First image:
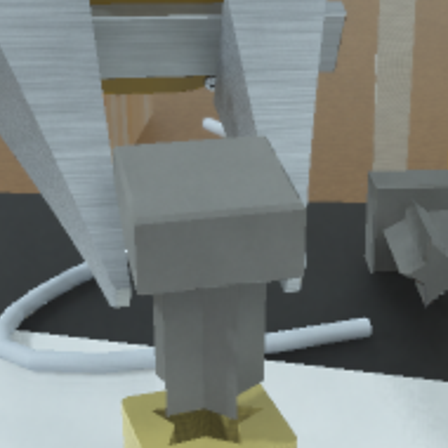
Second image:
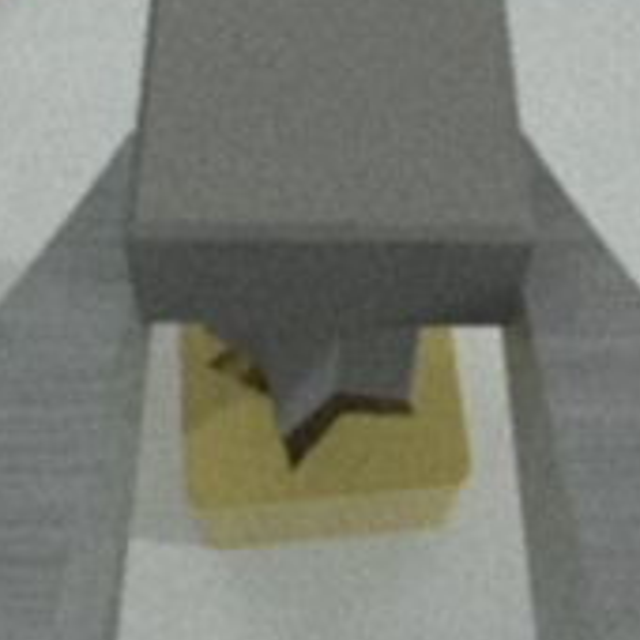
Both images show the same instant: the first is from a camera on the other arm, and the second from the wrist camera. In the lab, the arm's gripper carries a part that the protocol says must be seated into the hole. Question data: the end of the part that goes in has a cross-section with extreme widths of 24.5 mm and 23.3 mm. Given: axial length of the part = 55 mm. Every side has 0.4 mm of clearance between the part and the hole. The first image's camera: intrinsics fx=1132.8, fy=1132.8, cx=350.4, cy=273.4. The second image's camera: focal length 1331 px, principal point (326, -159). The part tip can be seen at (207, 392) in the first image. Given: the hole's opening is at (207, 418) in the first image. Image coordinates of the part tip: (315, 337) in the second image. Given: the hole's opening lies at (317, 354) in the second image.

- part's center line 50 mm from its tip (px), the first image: (205, 193)
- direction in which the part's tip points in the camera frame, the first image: [-0.06, 0.85, 0.52]
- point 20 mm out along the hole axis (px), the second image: (319, 300)
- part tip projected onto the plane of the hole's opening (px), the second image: (315, 354)
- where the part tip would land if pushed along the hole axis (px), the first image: (208, 418)
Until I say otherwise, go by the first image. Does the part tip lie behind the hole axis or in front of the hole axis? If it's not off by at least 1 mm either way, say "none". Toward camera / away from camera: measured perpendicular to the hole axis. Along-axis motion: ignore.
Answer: none
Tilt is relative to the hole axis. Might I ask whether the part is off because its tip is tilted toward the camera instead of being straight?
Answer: No
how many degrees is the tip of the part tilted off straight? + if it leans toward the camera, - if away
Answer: -7.9°
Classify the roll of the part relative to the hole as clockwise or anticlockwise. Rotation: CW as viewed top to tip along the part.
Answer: clockwise
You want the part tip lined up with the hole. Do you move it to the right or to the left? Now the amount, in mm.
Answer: 0 mm
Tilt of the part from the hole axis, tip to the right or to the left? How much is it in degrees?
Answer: left, 0.6°
